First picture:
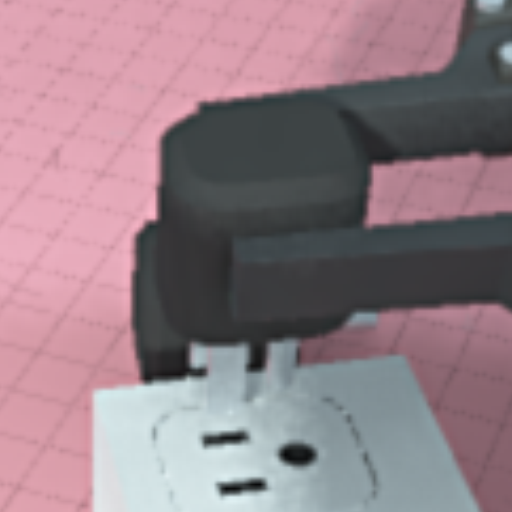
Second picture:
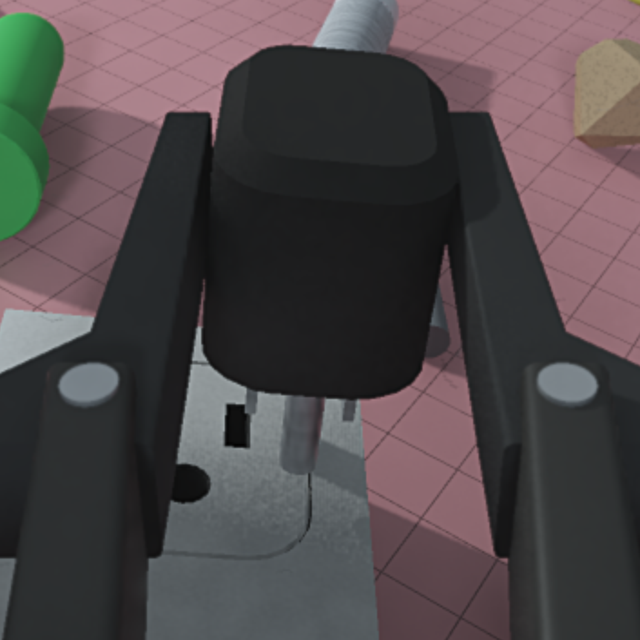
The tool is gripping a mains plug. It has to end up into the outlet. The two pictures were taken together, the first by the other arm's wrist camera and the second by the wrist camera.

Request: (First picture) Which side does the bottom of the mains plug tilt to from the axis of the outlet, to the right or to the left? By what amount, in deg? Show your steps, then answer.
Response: Bottom at (245, 385)
30 mm back along its center line: (257, 240)
If it were straight, that would be at (256, 236)
The difference has a component of 1.8 px to the right
At about 6.29 px/mm, that's 1.8 / 6.29 = 0.3 mm
Its tail end leans asin(0.3 / 30) = 1° that way, so its bottom points to the left
Final answer: 1° left
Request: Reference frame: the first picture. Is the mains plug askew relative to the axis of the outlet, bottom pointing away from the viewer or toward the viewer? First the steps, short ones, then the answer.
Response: If it were straight, the mains plug would be seen about 52° from end-on
It's seen about 50° from end-on
Its tail end leans 52 - 50 = 2° toward the viewer, so its bottom points away from the viewer
Final answer: Away
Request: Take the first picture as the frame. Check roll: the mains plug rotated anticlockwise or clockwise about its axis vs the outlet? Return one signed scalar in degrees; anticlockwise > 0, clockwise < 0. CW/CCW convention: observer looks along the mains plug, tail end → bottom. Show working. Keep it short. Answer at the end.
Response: Across its bottom, its midline runs from (198, 390) to (292, 381)
Matched to the outlet, that would run from (198, 391) to (292, 380)
So it's rolled about 2° clockwise
Final answer: -2
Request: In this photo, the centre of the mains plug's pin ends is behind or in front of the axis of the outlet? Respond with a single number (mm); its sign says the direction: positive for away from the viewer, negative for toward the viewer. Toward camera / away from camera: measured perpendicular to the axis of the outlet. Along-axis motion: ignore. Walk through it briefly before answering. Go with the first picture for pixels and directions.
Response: The first picture: bottom at (245, 385), outlet at (263, 458)
The second picture: bottom at (298, 430), outlet at (187, 449)
Let g be the gap along the axis, d the offset away from the first picture's camera, and s the offset to the right in the first picture
s ≈ -4.0 mm
In the first picture it looks 12.2 mm out along the axis: 0.77 g + 0.64 d + 0.01 s = 12.2
In the second picture it looks 13.8 mm across the axis (right is positive): 0.96 d - 0.26 s = 13.8
Solving: g = 4.8 mm, d = 13.3 mm
Final answer: 13.3
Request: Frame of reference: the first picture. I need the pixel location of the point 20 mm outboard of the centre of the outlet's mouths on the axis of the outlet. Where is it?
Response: (271, 363)
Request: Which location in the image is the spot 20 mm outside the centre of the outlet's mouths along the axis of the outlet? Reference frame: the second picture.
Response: (201, 328)
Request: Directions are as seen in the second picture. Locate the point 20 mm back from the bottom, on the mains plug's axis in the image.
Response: (313, 307)
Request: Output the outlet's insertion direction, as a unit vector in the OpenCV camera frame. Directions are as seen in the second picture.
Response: [-0.15, 0.84, 0.52]
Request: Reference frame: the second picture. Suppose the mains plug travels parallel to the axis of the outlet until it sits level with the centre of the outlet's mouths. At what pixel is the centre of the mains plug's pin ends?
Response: (293, 457)
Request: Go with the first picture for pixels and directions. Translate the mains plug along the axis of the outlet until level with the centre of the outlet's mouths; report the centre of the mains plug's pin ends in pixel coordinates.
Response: (244, 407)
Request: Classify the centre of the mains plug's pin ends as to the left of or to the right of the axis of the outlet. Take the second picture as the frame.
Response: Right
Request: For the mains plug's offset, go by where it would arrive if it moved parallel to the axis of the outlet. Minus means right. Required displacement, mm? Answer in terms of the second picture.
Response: 13.8 mm
